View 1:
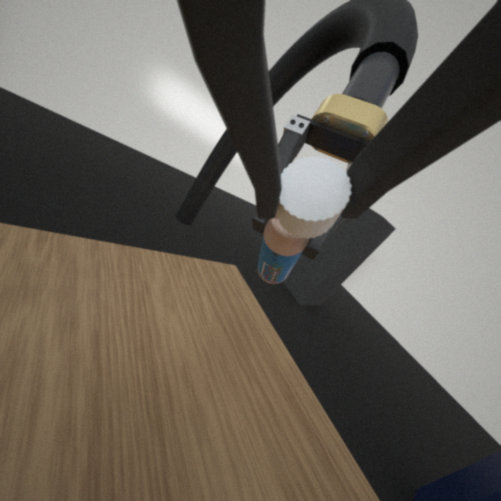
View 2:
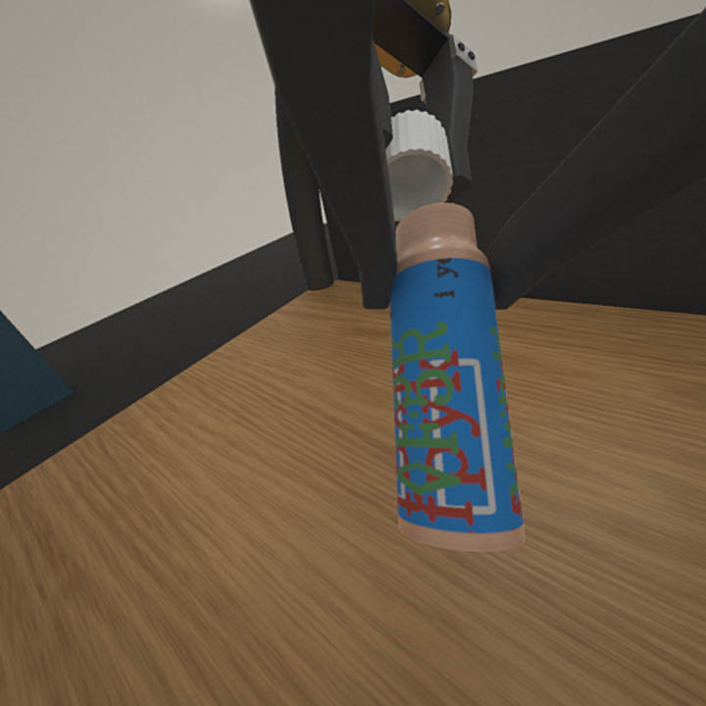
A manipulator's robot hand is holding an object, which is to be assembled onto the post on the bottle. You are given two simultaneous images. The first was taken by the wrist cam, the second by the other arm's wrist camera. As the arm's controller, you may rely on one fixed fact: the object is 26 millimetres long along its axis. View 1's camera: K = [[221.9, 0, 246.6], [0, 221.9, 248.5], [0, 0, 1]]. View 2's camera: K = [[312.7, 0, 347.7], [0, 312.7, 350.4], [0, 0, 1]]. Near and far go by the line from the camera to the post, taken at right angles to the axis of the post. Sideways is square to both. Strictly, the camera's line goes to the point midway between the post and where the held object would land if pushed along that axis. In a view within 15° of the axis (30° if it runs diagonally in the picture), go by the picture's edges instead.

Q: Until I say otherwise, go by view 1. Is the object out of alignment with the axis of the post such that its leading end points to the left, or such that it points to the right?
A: right

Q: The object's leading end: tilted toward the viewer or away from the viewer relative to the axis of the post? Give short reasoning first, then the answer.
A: Leading end at (306, 210)
20 mm back along its center line: (311, 193)
If it were straight, that would be at (316, 187)
The difference has a component of 6.3 px toward the viewer
At about 1.62 px/mm, that's 6.3 / 1.62 = 3.9 mm
Its rear end leans asin(3.9 / 20) = 11° that way, so its leading end points away from the viewer
Final answer: away

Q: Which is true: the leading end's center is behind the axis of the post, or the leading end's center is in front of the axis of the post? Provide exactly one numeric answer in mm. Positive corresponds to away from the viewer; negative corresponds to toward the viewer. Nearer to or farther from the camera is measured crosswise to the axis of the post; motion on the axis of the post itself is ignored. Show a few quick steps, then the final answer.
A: View 1: leading end at (306, 210), post at (291, 219)
View 2: leading end at (410, 189), post at (433, 228)
Let g be the gap along the axis, d the offset away from view 1's camera, and s the offset to the right in view 1
s ≈ 5.9 mm
In view 1 it looks 7.3 mm out along the axis: 0.55 g + 0.83 d - 0.03 s = 7.3
In view 2 it looks 16.8 mm out along the axis: 0.82 g + 0.53 d + 0.22 s = 16.8
Solving: g = 22.9 mm, d = -6.2 mm
Final answer: -6.2
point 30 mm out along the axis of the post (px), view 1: (302, 191)
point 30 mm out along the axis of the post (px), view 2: (428, 164)
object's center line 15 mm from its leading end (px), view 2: (409, 166)
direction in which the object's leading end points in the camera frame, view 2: [-0.05, 0.89, -0.45]
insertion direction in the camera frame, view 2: [0.00, 0.97, -0.26]
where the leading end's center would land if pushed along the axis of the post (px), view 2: (413, 237)
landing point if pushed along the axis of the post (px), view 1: (297, 229)

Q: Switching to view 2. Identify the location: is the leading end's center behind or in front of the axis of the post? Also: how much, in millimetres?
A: 3.6 mm behind

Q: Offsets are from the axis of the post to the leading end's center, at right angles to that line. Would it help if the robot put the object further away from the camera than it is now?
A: No
